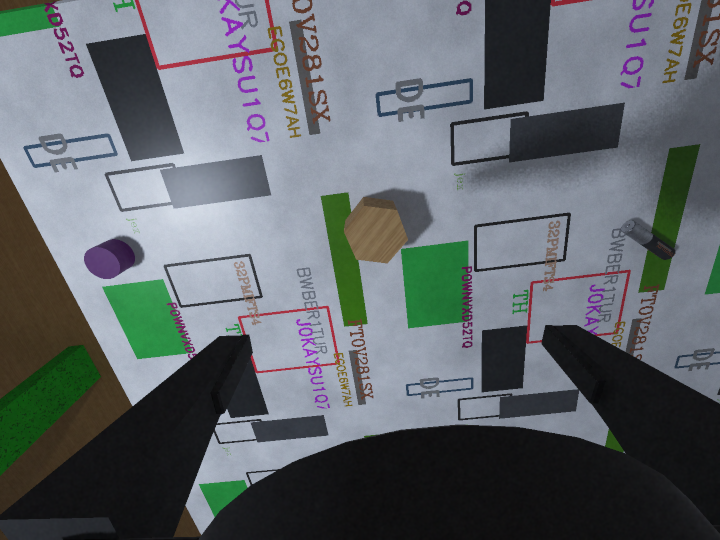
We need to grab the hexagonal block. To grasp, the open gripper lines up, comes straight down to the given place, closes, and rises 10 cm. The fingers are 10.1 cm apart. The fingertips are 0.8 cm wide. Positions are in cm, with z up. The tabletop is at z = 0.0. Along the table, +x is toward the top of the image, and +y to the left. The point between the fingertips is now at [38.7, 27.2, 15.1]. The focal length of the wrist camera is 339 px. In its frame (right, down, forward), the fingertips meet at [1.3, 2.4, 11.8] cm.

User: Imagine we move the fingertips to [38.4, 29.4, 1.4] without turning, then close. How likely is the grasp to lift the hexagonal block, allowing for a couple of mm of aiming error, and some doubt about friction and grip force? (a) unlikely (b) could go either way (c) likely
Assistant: c

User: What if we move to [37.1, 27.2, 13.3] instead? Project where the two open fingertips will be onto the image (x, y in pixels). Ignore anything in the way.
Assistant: [269, 349] and [512, 341]

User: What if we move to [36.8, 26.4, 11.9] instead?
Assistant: [293, 336] and [515, 329]
